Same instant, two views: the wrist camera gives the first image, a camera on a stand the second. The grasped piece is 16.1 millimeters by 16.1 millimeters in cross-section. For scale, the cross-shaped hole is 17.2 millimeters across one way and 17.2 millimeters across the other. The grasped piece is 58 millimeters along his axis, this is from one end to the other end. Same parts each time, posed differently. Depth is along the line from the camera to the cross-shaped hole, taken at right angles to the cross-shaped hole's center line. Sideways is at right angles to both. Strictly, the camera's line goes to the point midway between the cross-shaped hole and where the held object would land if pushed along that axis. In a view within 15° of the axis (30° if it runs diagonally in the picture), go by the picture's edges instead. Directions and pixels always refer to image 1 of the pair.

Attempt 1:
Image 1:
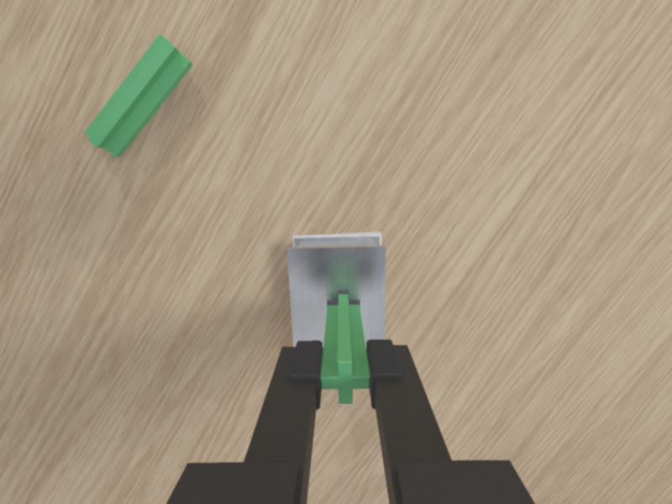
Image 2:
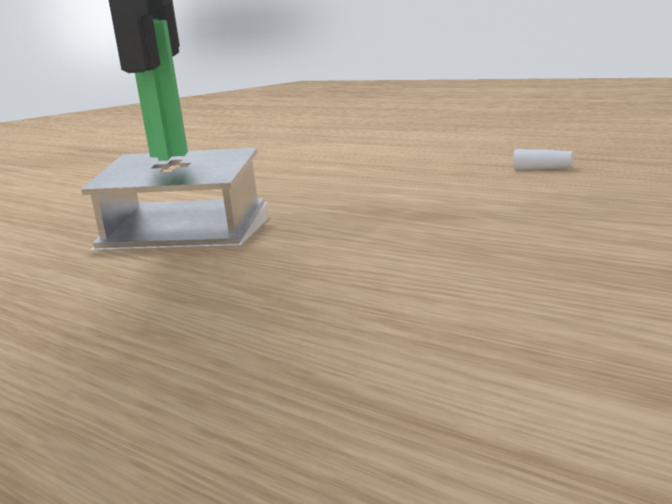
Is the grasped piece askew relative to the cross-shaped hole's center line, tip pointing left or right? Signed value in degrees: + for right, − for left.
0
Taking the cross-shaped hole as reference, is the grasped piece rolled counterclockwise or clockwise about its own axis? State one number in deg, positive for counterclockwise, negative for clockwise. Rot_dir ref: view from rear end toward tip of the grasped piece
0
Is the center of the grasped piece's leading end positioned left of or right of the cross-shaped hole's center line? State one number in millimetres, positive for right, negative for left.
0
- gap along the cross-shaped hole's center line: 5 mm

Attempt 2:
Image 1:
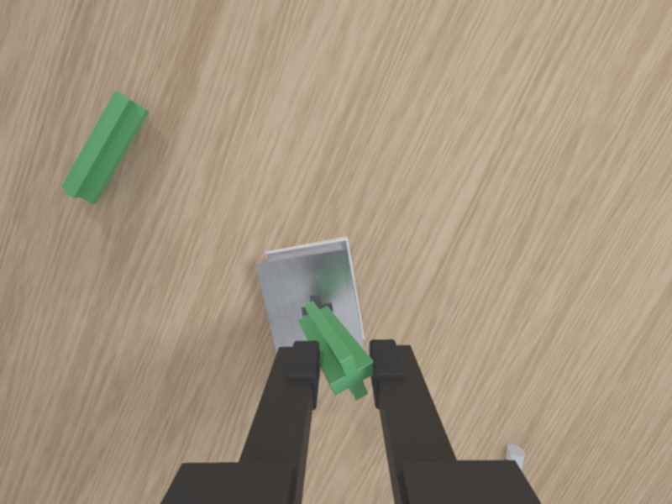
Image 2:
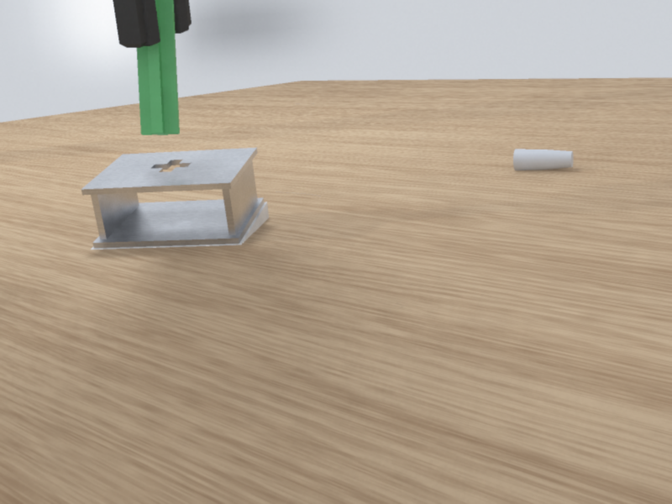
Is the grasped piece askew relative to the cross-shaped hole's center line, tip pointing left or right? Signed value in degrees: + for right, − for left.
-17
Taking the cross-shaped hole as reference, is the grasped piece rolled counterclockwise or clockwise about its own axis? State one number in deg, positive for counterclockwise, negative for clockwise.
11
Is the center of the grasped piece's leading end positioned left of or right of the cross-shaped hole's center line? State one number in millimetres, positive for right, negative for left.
-1
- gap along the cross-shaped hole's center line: 14 mm

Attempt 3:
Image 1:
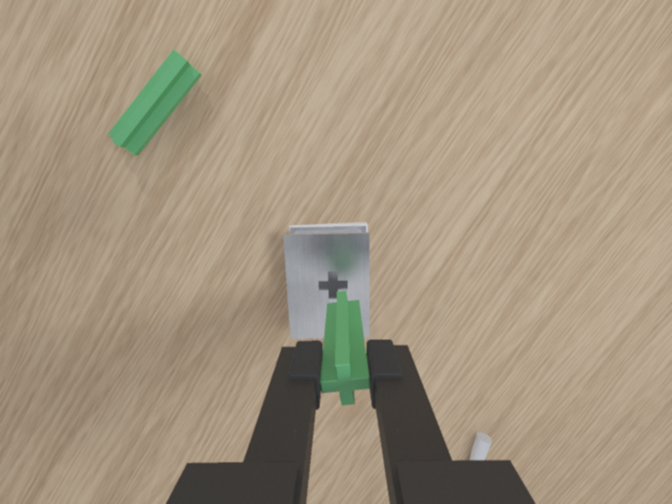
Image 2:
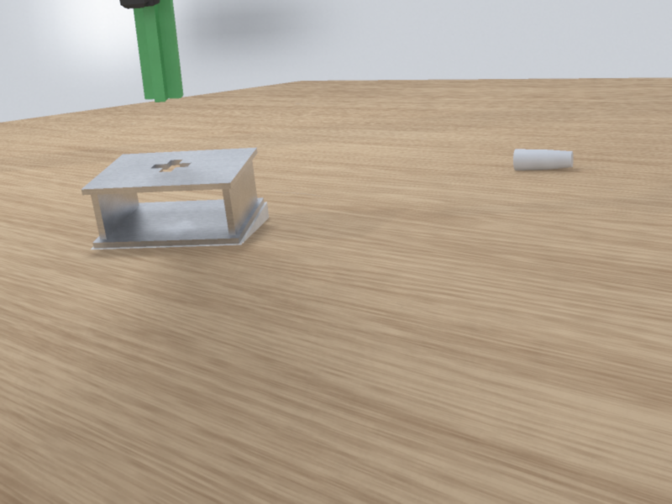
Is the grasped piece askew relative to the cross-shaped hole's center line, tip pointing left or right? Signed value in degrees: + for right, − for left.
0
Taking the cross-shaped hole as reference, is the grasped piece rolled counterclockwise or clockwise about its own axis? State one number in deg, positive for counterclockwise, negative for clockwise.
6
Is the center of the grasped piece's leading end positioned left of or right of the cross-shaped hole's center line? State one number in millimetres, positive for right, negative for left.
6
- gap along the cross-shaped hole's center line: 29 mm

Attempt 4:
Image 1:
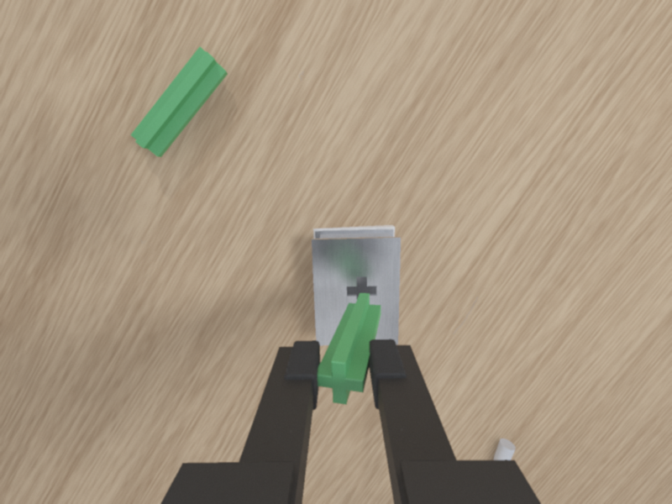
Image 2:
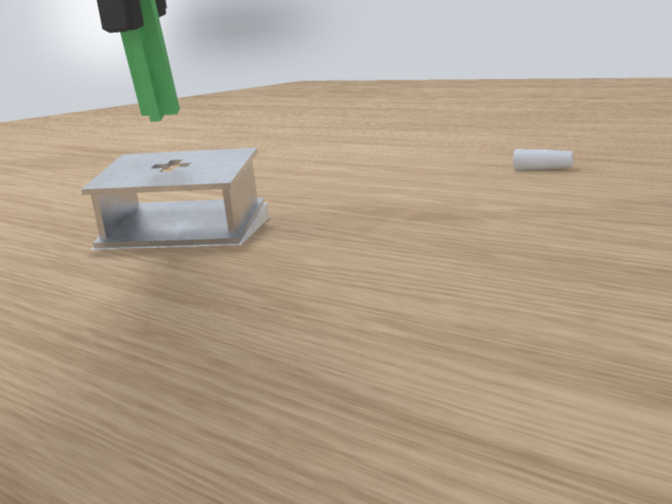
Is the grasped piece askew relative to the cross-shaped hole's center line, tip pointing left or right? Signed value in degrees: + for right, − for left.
13
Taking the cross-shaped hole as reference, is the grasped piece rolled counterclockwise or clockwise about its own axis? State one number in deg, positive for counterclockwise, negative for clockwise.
0
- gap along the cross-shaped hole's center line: 24 mm

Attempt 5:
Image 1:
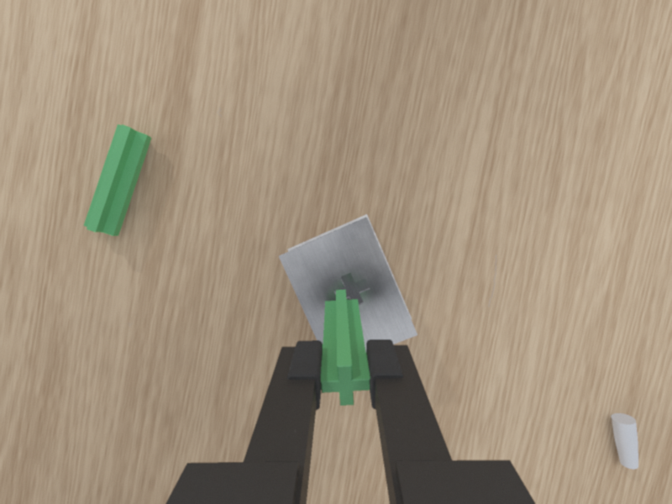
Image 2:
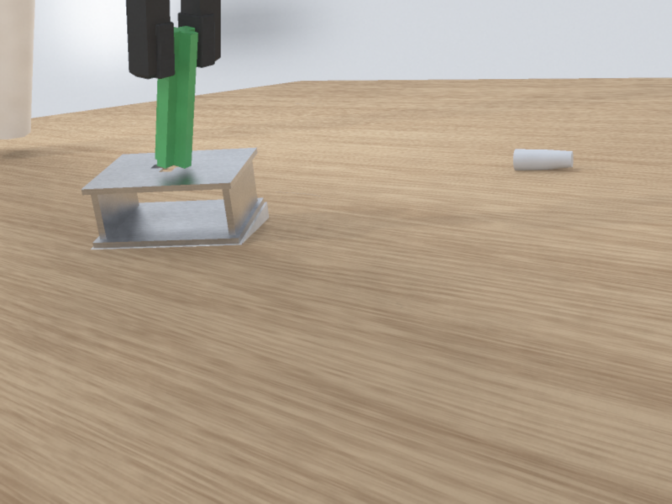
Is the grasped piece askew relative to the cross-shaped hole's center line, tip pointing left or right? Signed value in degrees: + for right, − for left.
-4
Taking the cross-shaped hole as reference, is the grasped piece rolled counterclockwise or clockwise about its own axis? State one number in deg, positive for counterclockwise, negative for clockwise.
-21
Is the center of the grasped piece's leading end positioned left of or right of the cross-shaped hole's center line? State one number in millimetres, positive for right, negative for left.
-5
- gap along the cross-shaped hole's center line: 3 mm

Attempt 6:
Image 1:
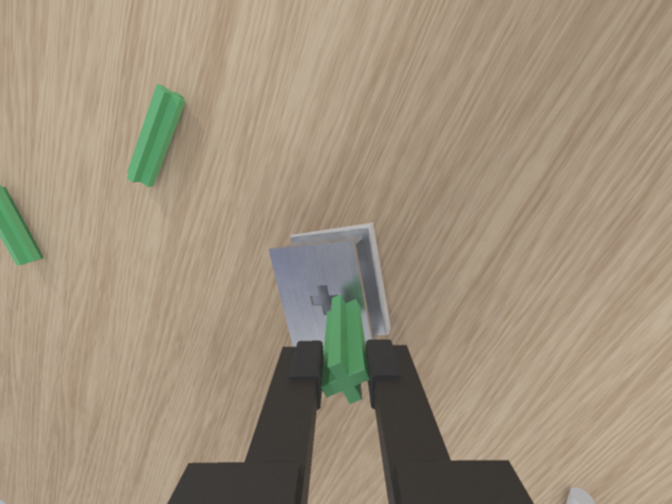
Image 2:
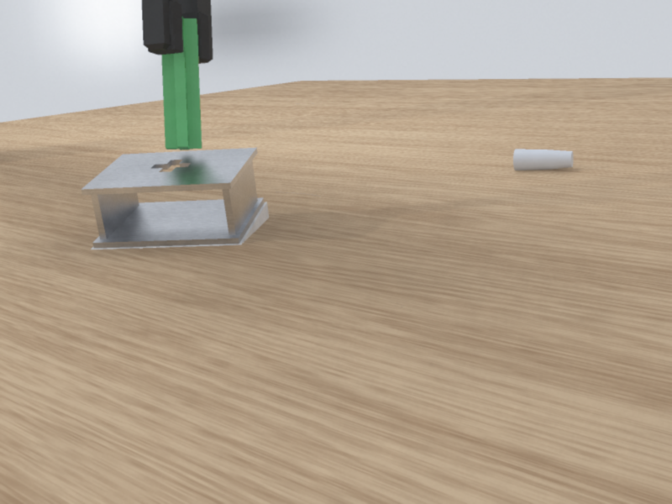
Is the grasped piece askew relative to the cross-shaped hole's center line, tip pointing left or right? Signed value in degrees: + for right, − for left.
-14
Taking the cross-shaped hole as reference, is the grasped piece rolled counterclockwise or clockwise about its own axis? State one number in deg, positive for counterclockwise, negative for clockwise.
16
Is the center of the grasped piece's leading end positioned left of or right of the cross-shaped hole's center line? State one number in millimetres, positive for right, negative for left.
10
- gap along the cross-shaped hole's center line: 4 mm
